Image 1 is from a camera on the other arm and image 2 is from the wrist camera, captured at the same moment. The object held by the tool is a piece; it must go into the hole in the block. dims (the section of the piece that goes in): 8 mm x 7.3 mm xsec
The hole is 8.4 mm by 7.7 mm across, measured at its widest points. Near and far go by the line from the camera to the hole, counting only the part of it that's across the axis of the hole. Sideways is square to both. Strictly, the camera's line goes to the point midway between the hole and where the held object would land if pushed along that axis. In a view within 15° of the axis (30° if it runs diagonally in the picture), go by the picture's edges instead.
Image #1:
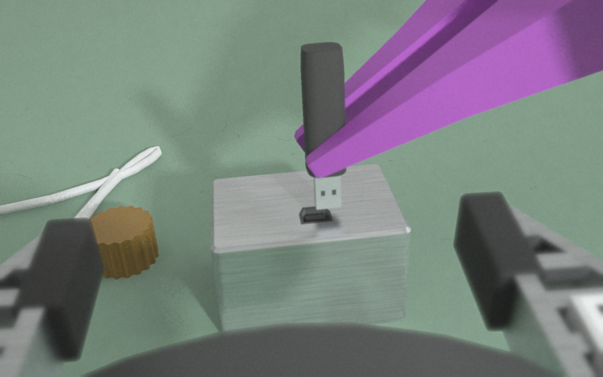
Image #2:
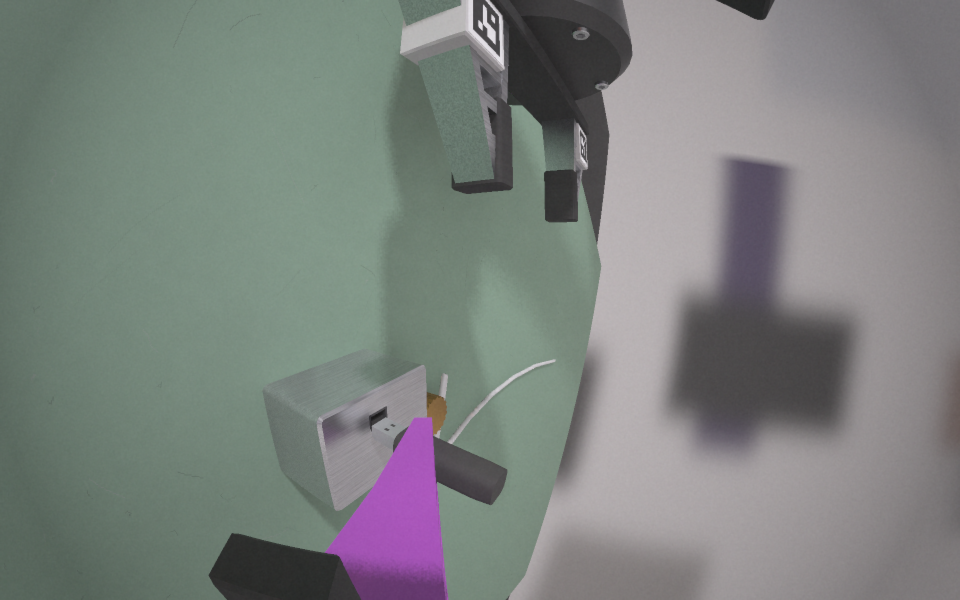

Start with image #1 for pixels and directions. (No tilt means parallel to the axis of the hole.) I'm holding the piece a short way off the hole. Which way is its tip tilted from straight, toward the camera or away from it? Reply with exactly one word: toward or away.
toward

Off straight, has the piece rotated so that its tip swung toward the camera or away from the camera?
Toward the camera
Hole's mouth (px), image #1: (315, 214)
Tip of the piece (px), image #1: (327, 203)
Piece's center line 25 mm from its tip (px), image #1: (324, 131)
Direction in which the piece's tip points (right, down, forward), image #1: [0.05, 0.90, 0.43]
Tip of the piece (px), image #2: (378, 429)
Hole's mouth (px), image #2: (378, 421)
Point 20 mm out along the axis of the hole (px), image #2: (419, 437)
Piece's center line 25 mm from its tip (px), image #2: (432, 457)
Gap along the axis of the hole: 3.5 mm
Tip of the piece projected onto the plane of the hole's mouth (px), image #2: (371, 426)
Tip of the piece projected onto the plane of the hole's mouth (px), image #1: (327, 212)

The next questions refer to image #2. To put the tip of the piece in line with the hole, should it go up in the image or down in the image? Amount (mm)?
2.8 mm up

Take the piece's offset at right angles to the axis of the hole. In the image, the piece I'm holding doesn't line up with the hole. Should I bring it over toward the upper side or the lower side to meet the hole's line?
upper
